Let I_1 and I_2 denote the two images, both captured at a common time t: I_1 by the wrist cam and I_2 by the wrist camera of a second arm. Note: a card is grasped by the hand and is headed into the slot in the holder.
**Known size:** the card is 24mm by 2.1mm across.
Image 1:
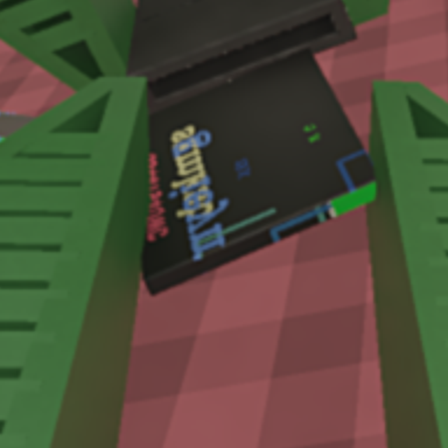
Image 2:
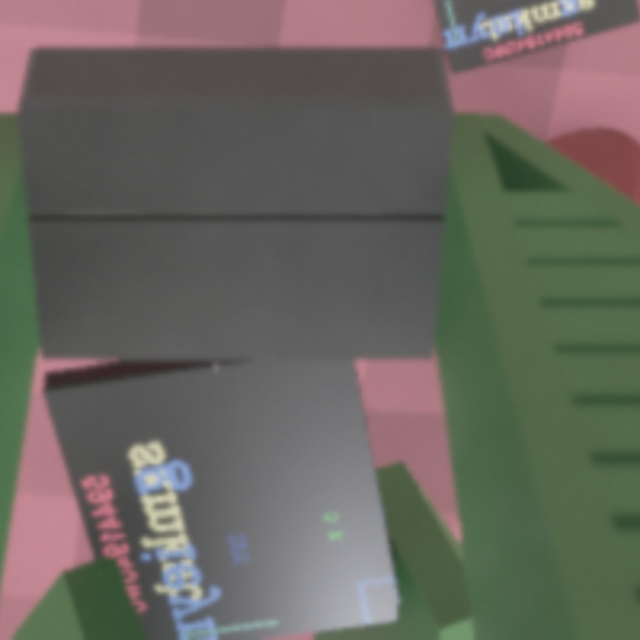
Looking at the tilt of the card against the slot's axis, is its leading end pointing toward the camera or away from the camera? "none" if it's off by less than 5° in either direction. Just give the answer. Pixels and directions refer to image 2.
none
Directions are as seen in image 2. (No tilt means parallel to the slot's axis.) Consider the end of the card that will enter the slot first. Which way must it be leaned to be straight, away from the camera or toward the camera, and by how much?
Toward the camera, 2.9°
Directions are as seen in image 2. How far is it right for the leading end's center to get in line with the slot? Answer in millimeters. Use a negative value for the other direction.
+3.2
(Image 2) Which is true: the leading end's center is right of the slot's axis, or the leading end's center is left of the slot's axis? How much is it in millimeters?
left, 3.2 mm
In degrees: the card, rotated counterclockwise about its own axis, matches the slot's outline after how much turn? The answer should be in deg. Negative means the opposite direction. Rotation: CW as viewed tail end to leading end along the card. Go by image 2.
+2.1
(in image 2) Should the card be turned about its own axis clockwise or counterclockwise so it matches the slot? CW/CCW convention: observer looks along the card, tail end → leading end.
counterclockwise
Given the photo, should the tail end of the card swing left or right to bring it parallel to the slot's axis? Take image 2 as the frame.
left
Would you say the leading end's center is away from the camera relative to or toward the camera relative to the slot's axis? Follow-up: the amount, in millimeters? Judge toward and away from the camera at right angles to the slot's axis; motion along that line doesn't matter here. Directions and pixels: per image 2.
away, 1.2 mm
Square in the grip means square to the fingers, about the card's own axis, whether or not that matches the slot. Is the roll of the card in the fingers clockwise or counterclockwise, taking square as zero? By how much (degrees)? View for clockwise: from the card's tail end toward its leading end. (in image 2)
counterclockwise, 21.2°
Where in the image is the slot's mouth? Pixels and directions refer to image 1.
(241, 58)
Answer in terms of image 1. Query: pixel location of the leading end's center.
(220, 92)
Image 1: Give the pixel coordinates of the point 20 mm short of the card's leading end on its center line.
(246, 174)
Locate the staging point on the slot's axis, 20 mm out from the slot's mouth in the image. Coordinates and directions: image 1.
(244, 151)
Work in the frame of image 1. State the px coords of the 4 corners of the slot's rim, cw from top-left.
(146, 84), (329, 15), (337, 32), (155, 101)
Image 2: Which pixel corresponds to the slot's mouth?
(237, 328)
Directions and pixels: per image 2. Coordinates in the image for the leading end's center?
(195, 357)
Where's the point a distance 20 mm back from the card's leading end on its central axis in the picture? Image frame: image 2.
(239, 534)
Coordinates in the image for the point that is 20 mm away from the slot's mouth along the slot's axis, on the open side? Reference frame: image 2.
(238, 505)
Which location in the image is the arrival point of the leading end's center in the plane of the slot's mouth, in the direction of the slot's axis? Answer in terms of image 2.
(194, 318)
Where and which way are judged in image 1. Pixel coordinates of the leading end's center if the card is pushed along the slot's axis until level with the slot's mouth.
(220, 74)
